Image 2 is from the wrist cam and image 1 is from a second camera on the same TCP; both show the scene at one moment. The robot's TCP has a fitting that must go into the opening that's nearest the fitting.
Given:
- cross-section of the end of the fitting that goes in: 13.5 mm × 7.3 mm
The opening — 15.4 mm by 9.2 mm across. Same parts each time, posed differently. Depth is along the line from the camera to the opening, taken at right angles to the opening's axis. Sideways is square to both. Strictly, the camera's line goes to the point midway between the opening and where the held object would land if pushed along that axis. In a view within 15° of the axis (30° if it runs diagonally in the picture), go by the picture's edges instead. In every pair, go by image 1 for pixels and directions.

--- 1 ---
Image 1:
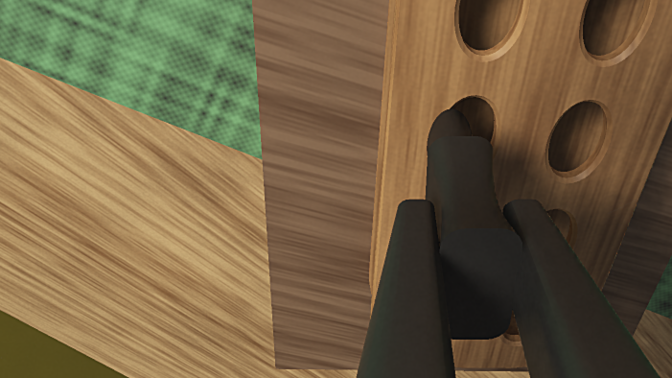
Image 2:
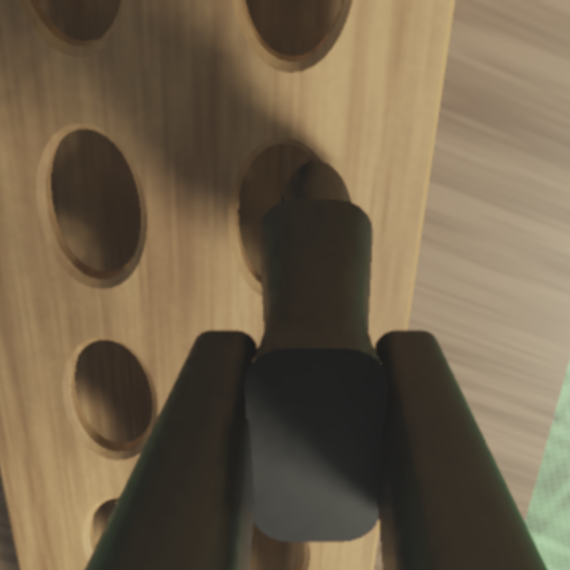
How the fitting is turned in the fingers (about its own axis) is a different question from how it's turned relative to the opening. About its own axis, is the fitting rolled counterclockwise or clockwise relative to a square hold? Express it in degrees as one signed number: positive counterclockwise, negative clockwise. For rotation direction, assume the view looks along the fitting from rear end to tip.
0
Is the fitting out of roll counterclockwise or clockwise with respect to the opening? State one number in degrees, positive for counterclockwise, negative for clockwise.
3
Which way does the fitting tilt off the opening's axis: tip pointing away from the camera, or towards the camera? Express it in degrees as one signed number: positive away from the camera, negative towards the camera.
4
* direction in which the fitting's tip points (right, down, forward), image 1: [0.00, -0.54, 0.84]

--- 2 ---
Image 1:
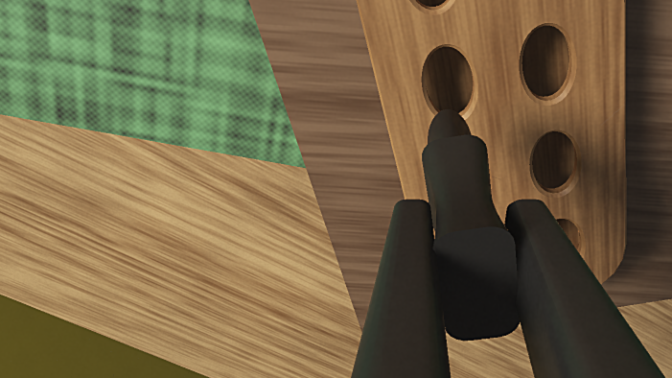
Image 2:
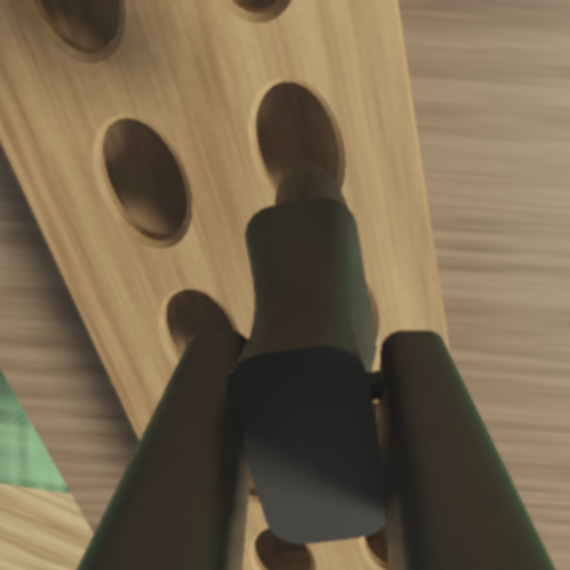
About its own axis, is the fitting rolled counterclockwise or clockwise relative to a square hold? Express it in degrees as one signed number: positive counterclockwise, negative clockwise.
10
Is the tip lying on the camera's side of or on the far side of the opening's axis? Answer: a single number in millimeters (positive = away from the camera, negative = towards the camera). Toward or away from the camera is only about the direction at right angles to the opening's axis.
0.7
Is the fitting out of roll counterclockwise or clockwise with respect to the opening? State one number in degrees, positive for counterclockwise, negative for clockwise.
-2
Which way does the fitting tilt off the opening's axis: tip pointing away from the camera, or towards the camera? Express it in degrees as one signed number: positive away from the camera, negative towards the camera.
0
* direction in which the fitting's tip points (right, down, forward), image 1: [0.00, -0.54, 0.84]

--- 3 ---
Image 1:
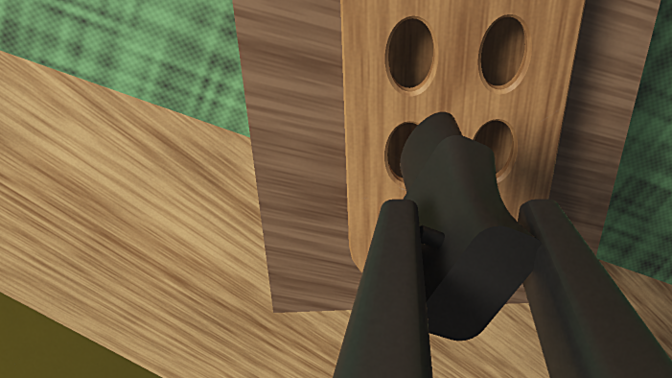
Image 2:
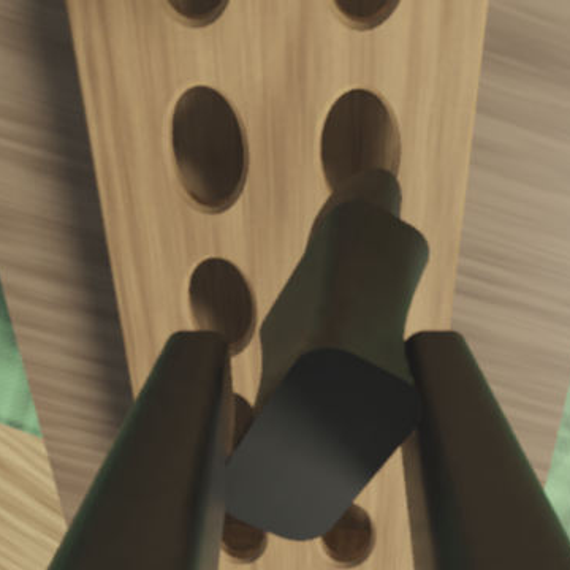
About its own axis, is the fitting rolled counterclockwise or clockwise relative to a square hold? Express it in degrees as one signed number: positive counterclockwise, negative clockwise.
-28
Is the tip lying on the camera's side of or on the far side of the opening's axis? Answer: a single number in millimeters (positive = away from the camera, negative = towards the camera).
4.2
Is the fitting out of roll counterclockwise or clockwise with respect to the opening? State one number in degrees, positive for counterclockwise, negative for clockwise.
-28
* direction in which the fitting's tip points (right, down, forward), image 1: [-0.12, -0.53, 0.84]

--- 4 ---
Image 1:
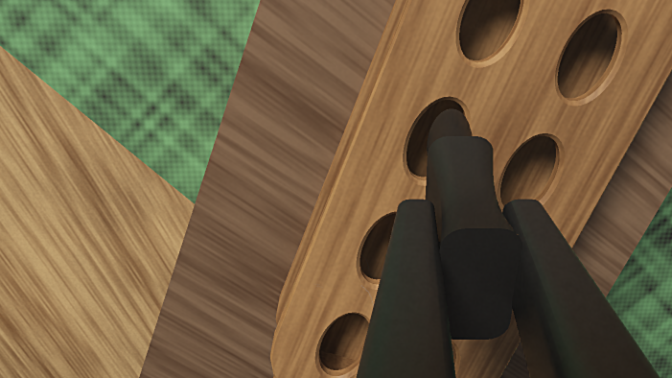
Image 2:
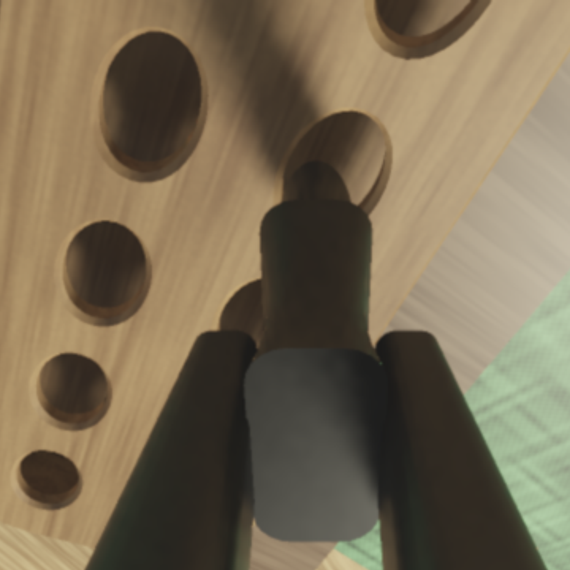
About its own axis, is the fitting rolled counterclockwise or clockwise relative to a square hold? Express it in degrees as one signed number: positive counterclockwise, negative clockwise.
0
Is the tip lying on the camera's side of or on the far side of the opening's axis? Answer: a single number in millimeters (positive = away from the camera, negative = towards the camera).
-0.7
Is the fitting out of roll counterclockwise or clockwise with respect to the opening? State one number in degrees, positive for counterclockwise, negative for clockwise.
22
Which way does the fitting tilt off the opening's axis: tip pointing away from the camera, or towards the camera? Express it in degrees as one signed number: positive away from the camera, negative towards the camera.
-8
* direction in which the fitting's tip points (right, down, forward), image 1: [0.00, -0.54, 0.84]
